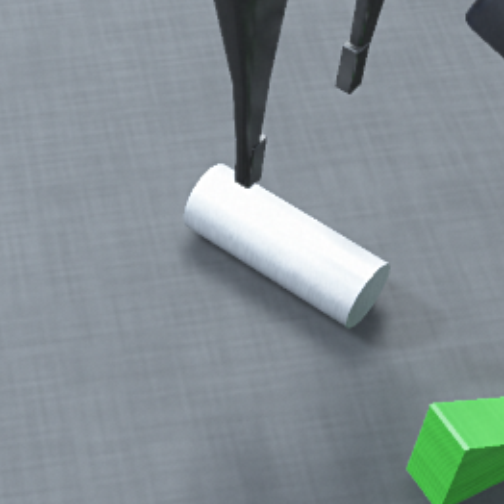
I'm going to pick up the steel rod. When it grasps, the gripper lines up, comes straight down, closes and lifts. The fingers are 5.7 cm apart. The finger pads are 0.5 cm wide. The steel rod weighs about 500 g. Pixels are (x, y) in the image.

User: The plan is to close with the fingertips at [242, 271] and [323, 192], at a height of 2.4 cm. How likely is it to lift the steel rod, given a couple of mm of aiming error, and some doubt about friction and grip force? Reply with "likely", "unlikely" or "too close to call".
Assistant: too close to call
